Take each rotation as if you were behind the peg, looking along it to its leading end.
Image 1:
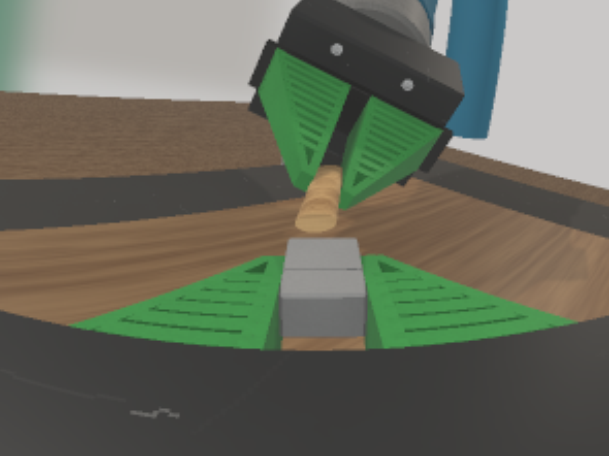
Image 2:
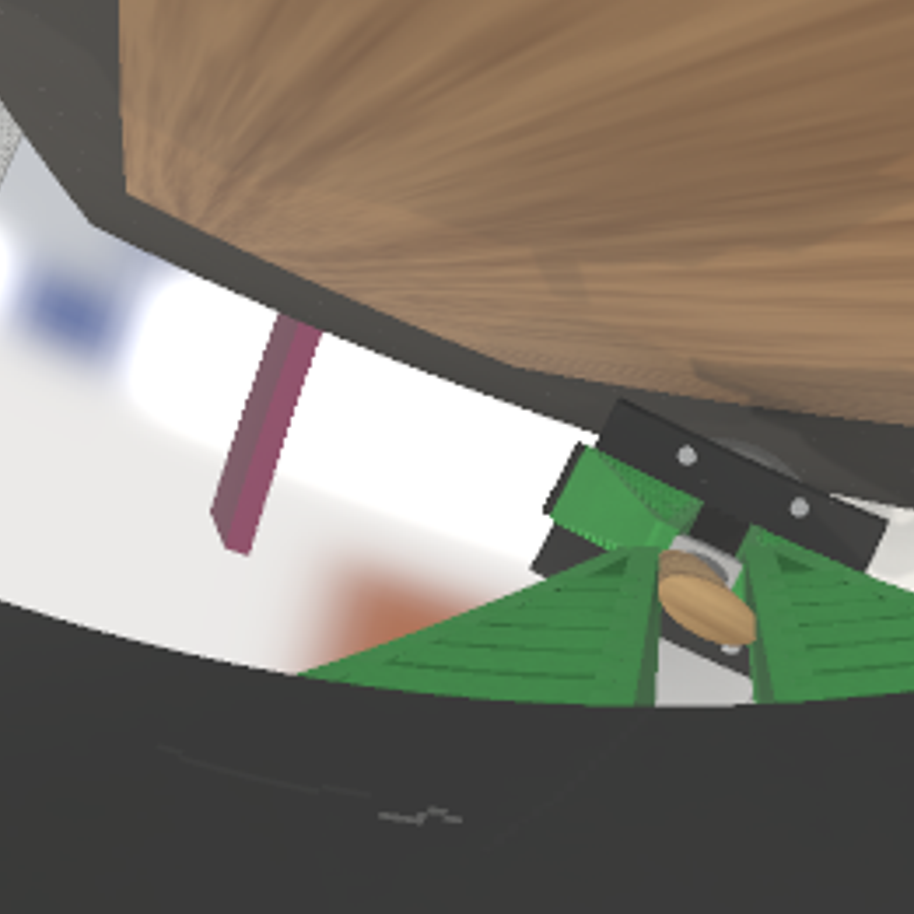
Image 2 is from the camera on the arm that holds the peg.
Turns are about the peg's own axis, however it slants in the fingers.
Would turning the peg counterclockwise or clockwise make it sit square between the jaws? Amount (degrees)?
Counterclockwise, 32°
